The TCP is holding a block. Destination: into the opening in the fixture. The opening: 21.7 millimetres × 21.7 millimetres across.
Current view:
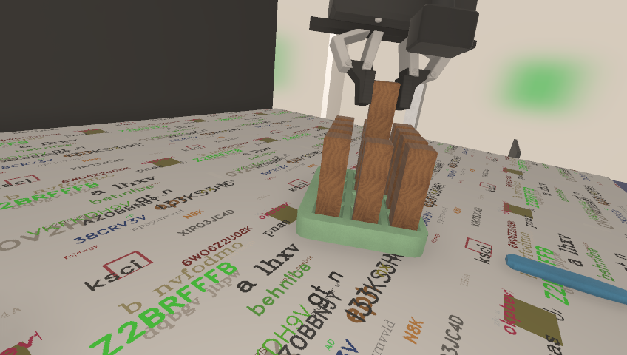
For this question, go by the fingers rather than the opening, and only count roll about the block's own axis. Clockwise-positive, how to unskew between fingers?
-10.5°

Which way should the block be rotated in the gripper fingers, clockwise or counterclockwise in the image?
Counterclockwise

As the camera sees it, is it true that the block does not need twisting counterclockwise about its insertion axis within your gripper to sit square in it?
No
